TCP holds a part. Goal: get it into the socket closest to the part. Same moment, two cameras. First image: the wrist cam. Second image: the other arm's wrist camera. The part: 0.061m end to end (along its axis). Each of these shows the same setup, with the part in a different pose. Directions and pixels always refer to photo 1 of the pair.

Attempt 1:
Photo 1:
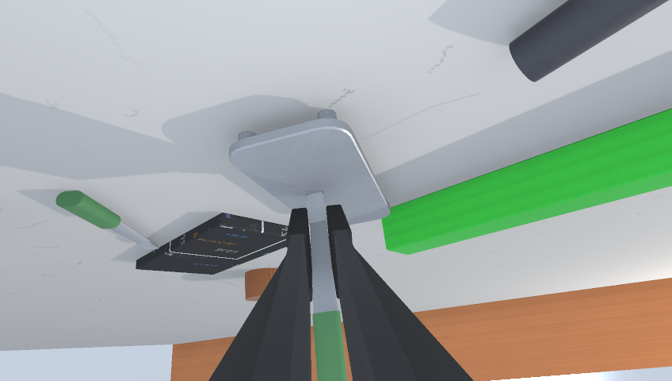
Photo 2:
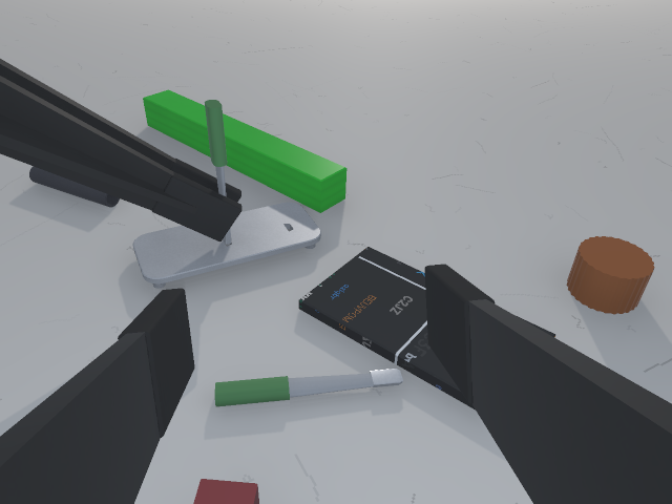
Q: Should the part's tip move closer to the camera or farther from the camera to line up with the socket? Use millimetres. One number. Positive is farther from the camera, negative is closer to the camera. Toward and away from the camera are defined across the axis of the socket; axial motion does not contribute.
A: 0.0

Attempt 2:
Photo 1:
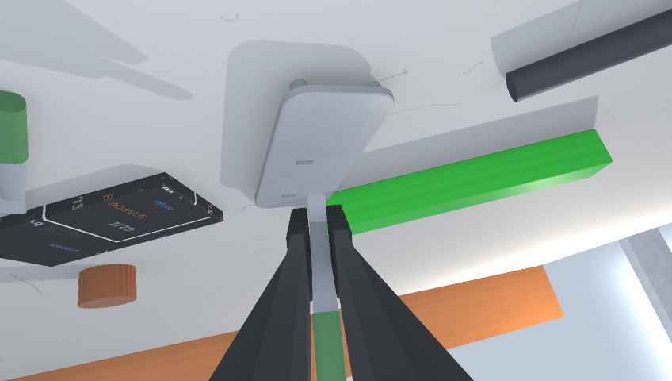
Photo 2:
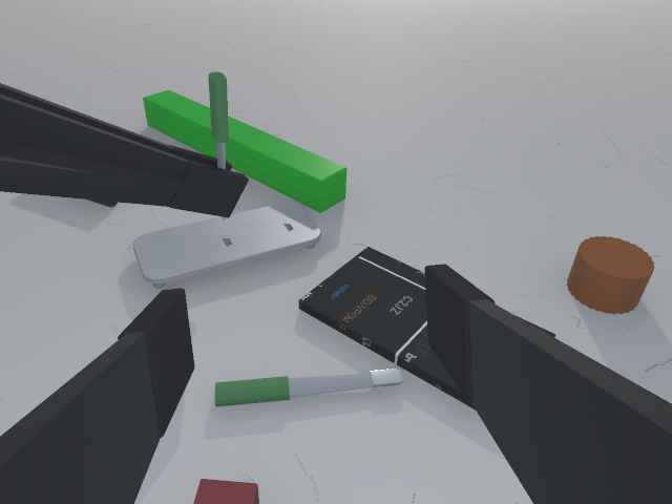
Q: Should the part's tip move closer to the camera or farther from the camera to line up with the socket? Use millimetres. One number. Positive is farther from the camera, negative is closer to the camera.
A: -0.3

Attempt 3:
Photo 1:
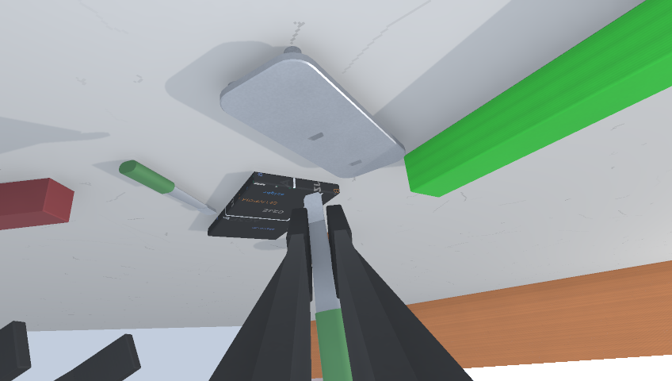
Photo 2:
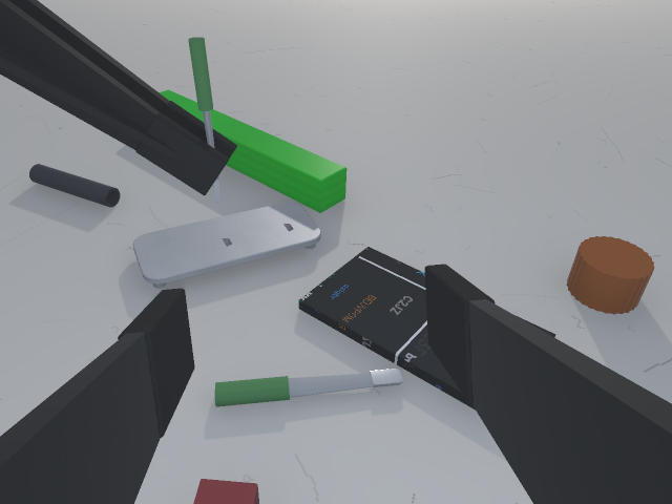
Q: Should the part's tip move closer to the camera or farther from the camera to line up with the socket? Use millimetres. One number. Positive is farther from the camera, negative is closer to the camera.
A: 0.7

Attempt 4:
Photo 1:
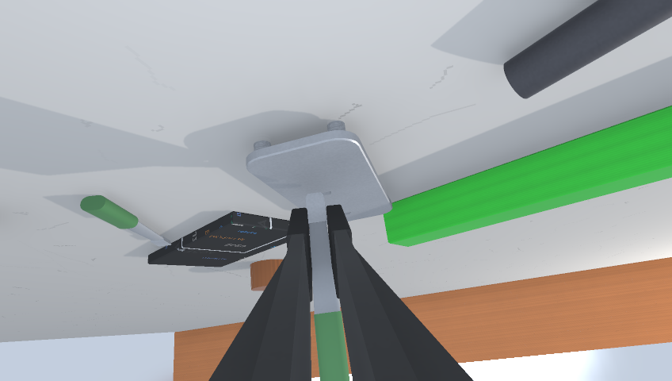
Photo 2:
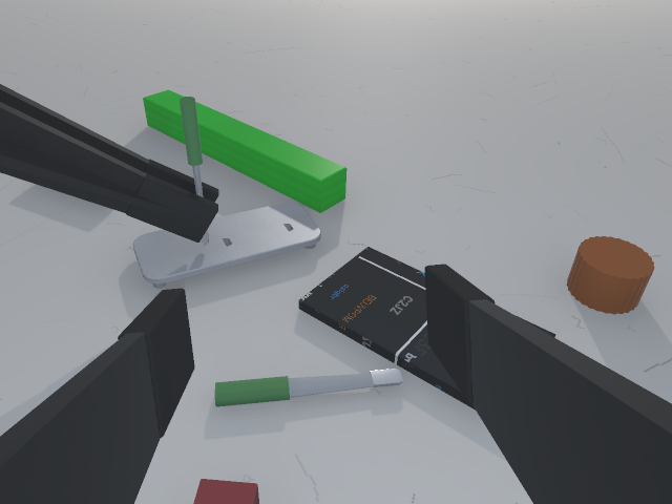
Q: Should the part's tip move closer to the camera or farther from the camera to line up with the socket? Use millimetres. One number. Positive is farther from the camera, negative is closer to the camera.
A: 8.7
